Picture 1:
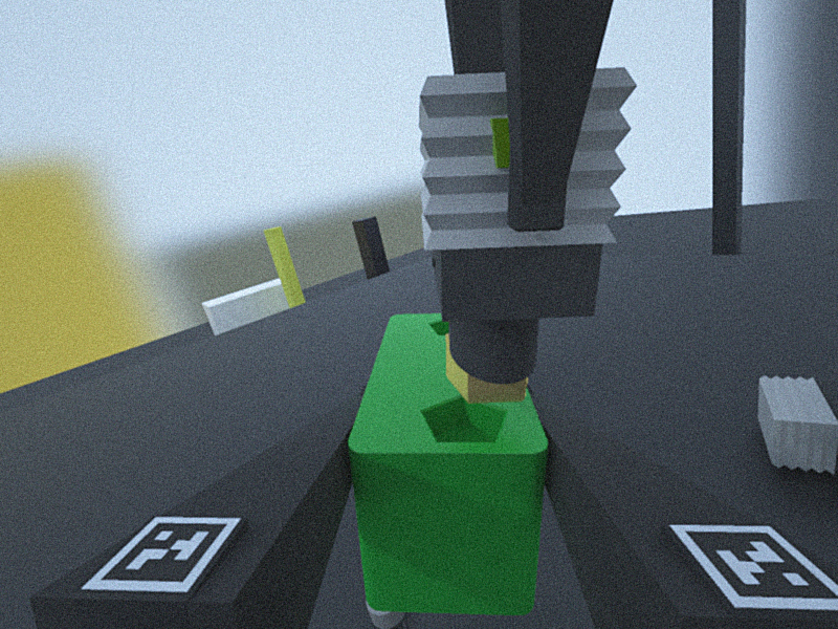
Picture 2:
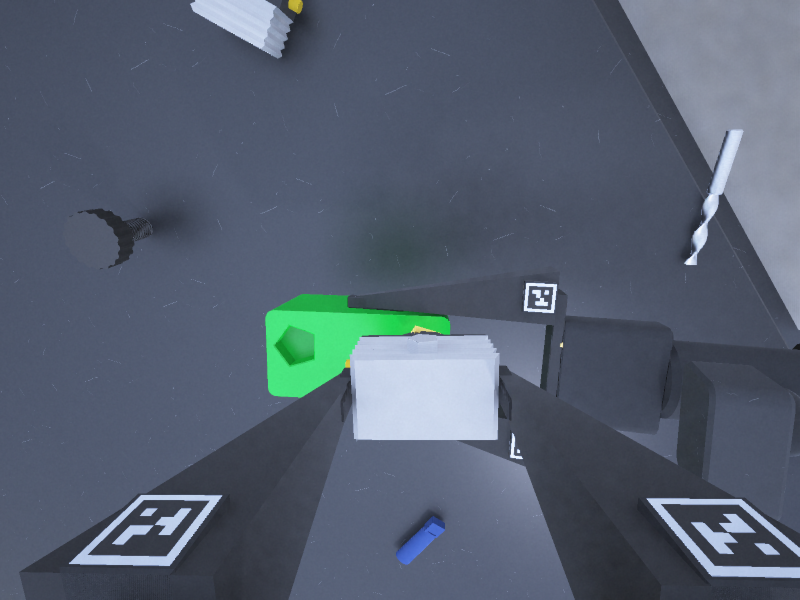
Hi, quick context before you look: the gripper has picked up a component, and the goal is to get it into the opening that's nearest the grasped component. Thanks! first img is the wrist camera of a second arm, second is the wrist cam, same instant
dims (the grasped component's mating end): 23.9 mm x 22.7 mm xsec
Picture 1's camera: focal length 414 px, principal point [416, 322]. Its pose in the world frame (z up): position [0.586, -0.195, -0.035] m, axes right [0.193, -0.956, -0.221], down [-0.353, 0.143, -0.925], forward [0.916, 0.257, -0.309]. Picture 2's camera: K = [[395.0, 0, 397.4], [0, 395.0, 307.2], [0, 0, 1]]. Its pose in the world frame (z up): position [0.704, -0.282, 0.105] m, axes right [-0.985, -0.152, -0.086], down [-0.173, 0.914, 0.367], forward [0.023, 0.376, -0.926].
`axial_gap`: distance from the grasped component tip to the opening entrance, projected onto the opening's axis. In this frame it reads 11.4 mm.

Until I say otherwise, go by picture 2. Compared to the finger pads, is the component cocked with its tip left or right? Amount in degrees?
0°
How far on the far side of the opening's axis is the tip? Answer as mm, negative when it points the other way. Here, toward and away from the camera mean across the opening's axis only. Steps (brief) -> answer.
Picture 2: tip at [422, 345], opening at [422, 351]
Picture 1: tip at [489, 384], opening at [464, 418]
Let g be the gap along the axis, d the offset away from picture 2's camera, and s the offset to the right in picture 2
s ≈ 0.6 mm
In picture 2 it looks -3.3 mm out along the axis: 0.3 g + 0.95 d = -3.3
In picture 1 it looks 9.6 mm out along the axis: 0.83 g - 0.06 d - 0.55 s = 9.6
Solving: g = 11.5 mm, d = -7.1 mm
So: -7.1
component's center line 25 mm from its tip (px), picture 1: [491, 300]
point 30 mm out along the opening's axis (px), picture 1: [464, 323]
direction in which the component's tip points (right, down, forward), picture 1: [0.04, 0.93, 0.35]
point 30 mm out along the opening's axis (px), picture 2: [422, 369]
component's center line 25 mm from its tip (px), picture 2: [423, 360]
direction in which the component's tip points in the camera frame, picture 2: [0.05, -0.19, 0.98]
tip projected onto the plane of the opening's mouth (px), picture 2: [422, 340]
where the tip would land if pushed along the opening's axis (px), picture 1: [488, 418]
